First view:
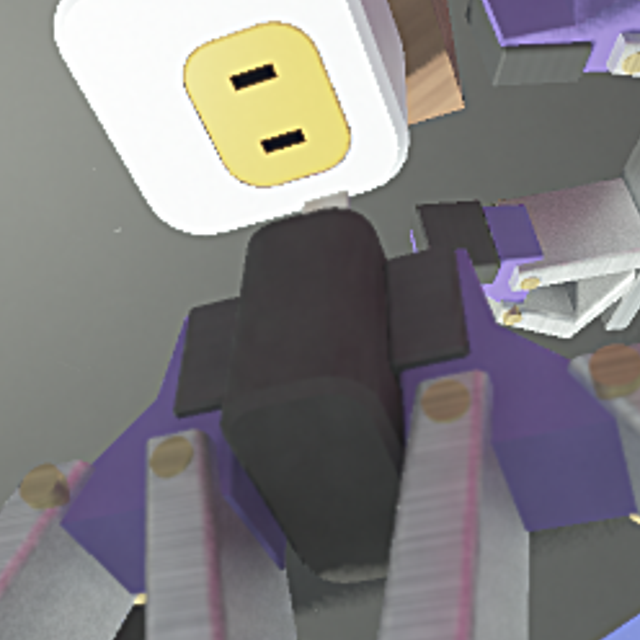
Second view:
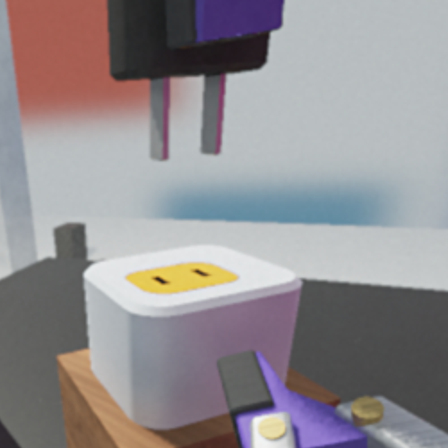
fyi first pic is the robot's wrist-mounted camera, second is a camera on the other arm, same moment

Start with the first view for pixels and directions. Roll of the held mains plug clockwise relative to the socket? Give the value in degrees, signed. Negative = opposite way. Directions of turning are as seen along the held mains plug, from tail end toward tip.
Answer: 1

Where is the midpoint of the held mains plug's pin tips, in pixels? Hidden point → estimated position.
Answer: [342, 234]

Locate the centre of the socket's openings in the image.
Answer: [268, 109]

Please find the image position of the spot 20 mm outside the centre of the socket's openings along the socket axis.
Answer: [255, 175]

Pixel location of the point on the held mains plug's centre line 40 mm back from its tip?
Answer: [337, 465]

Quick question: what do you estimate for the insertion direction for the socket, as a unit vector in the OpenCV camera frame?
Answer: [0.07, -0.60, 0.80]

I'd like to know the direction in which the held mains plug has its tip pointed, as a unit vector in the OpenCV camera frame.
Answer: [0.05, -0.60, 0.80]

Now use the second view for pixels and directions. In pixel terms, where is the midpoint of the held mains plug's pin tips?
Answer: [184, 157]

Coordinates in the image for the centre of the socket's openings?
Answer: [180, 276]

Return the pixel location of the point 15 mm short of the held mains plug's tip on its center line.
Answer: [187, 76]

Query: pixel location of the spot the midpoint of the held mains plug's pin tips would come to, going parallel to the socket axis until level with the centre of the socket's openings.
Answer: [180, 292]

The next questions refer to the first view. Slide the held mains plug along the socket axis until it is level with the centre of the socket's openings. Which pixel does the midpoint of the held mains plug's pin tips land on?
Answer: [347, 123]
